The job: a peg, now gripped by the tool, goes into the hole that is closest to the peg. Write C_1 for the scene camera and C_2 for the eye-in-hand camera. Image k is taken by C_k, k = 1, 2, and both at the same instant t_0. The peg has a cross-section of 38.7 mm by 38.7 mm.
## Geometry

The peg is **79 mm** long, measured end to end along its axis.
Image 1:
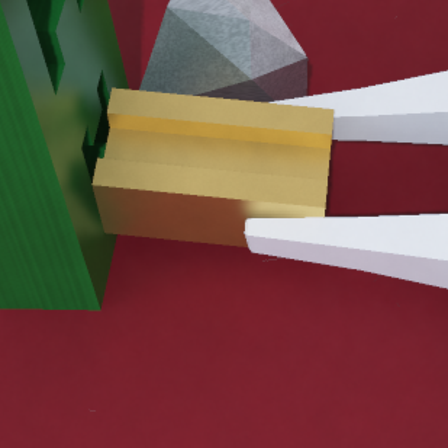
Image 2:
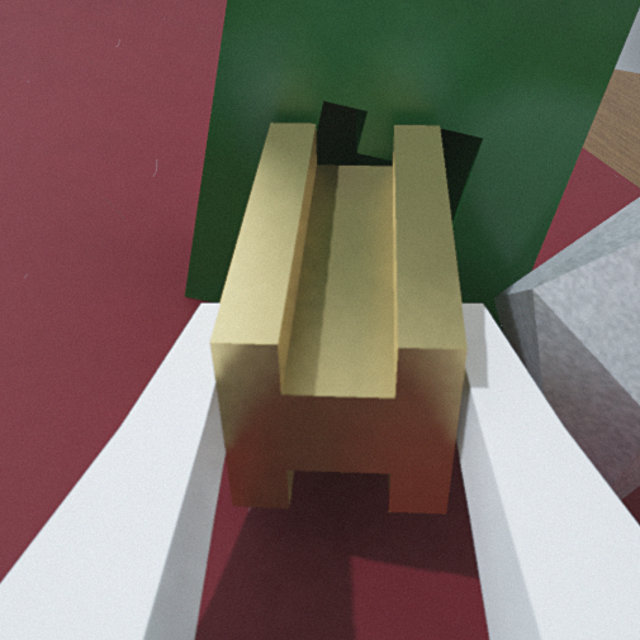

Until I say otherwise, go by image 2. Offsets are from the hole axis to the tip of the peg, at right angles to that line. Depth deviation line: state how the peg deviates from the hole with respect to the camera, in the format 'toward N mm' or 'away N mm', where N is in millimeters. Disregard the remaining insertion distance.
toward 1 mm
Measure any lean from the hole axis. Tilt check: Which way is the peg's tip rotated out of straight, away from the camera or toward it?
The tip is rotated 6° toward the camera.
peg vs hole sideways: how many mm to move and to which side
7 mm, right
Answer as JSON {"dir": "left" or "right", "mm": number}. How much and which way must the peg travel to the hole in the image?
{"dir": "right", "mm": 7}
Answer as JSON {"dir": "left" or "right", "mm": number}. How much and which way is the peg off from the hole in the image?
{"dir": "left", "mm": 7}
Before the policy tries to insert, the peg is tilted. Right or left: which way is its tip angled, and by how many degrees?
Right, 3 degrees
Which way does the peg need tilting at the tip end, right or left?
Left
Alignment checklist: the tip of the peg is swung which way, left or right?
right
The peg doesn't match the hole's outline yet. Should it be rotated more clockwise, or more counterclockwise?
It should be rotated more clockwise.
